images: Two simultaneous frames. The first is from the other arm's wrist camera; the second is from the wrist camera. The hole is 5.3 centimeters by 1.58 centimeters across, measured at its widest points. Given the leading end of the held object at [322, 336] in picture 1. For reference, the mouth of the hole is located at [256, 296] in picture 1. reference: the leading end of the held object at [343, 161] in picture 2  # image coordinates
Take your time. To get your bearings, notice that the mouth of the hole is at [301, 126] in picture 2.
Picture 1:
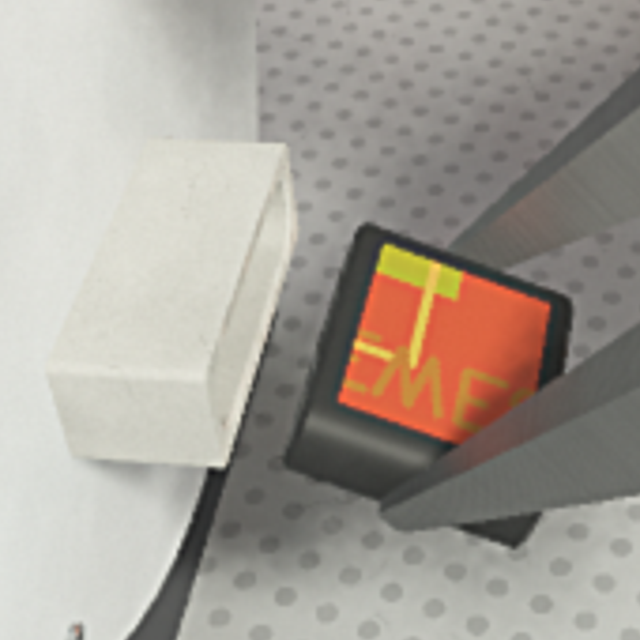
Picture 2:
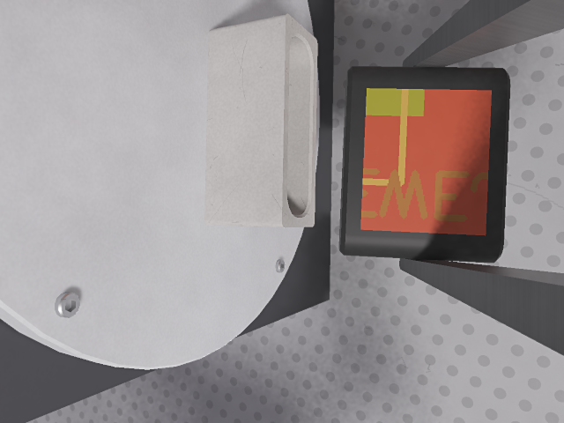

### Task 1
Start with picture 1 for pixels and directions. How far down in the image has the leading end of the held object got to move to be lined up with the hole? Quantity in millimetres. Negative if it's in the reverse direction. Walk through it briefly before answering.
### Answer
Leading end at [322, 336], hole at [256, 296]
Gap along the axis ≈ 14.4 mm
Pushed straight in, it lands at [239, 331]
Its miss has a component of 35.6 px down in the image
Scale that way ≈ 5.79 px/mm
Offset = 35.6 / 5.79 = 6.1 mm
So: -6.1
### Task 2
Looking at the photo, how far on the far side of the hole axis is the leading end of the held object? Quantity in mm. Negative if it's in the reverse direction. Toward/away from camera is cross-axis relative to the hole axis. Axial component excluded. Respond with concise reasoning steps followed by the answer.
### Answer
Picture 1: leading end at [322, 336], hole at [256, 296]
Picture 2: leading end at [343, 161], hole at [301, 126]
Let g be the gap along the axis, d the offset away from picture 1's camera, and s the offset downward in picture 1
s ≈ 6.1 mm
In picture 1 it looks 11.5 mm out along the axis: 0.97 g + 0.25 d = 11.5
In picture 2 it looks 10.5 mm across the axis (down is positive): -0.53 d + 0.85 s = 10.5
Solving: g = 14.4 mm, d = -10.0 mm
So: -10.0
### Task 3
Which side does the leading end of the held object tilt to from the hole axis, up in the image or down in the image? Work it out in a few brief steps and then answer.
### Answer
Leading end at [322, 336]
30 mm back along its center line: [486, 395]
If it were straight, that would be at [497, 346]
The difference has a component of 50.2 px down in the image
At about 5.97 px/mm, that's 50.2 / 5.97 = 8.4 mm
Its rear end leans asin(8.4 / 30) = 16° that way, so its leading end points up in the image
So: up
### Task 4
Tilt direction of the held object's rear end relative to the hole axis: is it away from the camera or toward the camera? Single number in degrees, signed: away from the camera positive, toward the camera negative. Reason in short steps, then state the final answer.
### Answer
If it were straight, the held object would be seen about 78° from end-on
It's seen about 93° from end-on
Its rear end leans 93 - 78 = 15° away from the camera, so its leading end points toward the camera
So: 15
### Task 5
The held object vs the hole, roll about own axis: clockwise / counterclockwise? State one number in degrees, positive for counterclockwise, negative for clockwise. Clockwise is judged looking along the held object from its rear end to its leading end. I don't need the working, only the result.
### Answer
0
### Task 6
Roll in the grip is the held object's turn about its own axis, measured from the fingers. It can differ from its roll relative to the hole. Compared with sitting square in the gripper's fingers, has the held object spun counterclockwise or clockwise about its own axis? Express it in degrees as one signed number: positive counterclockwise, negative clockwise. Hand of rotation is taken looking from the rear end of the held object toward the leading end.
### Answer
0
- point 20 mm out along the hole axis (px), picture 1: [367, 302]
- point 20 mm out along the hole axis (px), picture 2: [366, 121]
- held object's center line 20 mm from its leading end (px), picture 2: [416, 163]
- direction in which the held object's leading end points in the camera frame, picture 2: [-0.99, -0.04, 0.10]
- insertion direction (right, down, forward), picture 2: [-0.88, -0.01, 0.47]
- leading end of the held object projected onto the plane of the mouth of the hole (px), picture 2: [296, 163]
